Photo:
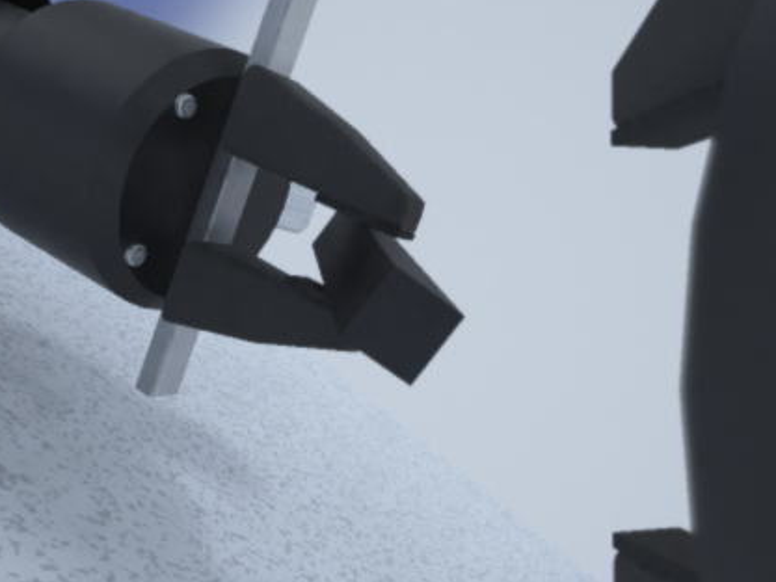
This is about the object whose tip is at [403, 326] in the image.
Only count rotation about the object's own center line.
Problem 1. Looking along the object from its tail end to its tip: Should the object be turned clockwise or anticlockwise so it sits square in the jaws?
Clockwise

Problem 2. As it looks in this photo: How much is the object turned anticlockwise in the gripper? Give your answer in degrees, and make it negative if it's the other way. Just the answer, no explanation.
-16

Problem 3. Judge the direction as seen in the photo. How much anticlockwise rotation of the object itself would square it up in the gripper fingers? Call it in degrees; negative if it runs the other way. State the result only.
16

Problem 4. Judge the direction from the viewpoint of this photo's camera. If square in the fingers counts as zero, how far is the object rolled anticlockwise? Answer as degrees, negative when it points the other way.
-16
